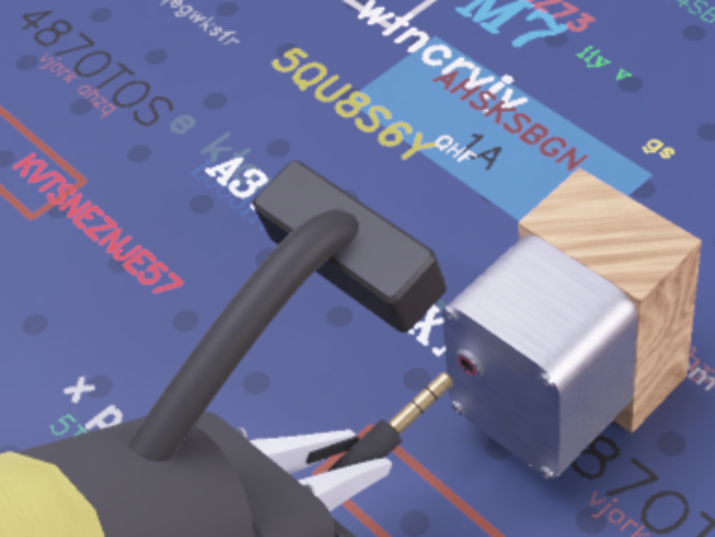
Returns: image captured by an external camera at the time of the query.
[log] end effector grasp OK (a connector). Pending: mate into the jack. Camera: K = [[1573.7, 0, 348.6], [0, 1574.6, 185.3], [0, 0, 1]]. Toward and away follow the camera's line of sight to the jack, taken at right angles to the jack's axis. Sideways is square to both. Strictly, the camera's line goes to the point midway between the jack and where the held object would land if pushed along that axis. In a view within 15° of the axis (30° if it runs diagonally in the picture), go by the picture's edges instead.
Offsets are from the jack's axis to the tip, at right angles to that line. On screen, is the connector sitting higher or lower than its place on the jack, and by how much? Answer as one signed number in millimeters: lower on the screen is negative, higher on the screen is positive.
+1.5 mm
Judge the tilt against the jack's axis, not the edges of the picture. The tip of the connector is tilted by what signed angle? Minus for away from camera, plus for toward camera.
+14°
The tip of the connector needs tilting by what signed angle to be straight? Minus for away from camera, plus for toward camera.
-14°
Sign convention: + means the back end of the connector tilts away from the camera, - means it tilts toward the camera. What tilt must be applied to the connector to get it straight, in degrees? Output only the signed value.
-14
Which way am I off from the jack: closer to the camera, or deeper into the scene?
Closer to the camera.
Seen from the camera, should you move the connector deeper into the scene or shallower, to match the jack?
Deeper
